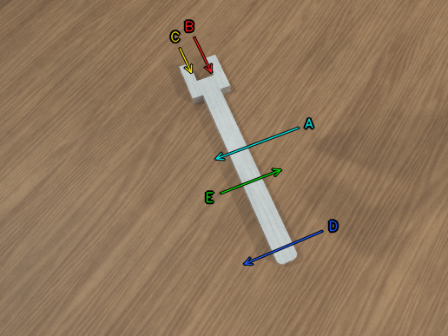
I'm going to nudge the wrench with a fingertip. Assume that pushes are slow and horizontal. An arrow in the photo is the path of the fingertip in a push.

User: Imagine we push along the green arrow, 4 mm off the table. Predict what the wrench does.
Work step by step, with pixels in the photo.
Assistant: The push goes from (220, 193) to (280, 170).
In the photo, it goes mostly right.
The center of mass is at (233, 141).
The push's line passes below the center of mass.
Pushing right, below the center of mass, turns it counterclockwise.
Answer: It slides, and turns counterclockwise by about 20° (seen from above).
